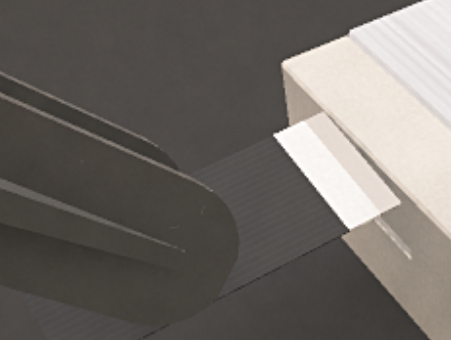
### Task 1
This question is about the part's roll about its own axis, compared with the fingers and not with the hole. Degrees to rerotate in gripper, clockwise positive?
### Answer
-26°
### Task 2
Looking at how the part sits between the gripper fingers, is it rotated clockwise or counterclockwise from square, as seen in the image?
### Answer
Clockwise
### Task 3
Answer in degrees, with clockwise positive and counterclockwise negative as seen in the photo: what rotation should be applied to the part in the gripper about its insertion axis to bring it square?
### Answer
-26°
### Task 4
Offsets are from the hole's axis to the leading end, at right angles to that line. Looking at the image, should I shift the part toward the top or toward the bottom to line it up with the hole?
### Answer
Shift it toward the bottom of the image.
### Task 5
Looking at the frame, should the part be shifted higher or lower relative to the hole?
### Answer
Lower
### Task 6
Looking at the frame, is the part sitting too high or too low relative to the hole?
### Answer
Too high
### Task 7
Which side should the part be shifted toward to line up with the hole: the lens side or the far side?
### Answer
the far side
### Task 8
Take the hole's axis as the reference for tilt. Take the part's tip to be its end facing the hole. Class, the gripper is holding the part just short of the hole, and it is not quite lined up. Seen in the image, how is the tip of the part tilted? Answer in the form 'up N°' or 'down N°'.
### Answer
up 2°
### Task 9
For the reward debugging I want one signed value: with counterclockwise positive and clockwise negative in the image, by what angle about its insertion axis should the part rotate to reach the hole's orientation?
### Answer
8°
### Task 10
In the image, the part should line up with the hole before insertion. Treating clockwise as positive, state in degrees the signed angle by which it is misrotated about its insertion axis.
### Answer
+8°
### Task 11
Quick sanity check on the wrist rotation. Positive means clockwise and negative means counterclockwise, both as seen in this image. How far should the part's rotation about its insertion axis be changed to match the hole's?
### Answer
-8°
